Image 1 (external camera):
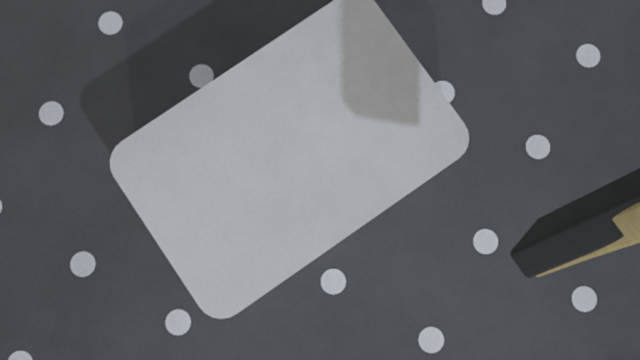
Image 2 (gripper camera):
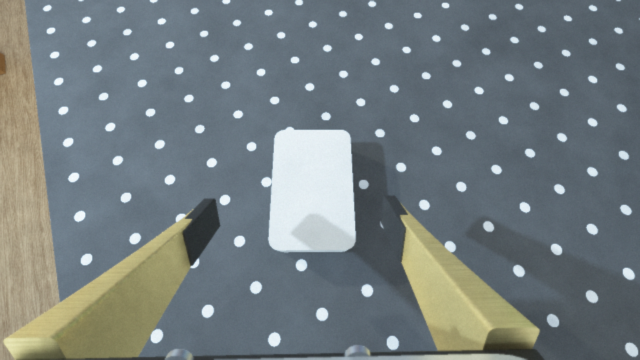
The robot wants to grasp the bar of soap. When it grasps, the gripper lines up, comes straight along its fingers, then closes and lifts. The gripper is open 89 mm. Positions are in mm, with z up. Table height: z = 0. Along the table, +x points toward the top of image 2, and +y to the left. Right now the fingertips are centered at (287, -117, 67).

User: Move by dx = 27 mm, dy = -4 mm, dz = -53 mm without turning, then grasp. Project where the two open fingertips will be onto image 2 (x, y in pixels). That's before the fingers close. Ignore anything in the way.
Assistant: (254, 192) and (368, 190)

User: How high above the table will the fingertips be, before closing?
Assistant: 14 mm

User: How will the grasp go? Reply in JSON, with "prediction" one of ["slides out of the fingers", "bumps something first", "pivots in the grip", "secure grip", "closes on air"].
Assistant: {"prediction": "secure grip"}

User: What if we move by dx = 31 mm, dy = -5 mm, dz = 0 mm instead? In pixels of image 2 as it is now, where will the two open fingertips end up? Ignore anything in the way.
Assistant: (233, 160) and (386, 157)

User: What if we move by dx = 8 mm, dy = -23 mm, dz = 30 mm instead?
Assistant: (246, 180) and (449, 176)

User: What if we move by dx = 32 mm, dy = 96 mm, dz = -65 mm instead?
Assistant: (138, 190) and (245, 189)

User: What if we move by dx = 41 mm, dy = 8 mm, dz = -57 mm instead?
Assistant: (242, 176) and (351, 174)
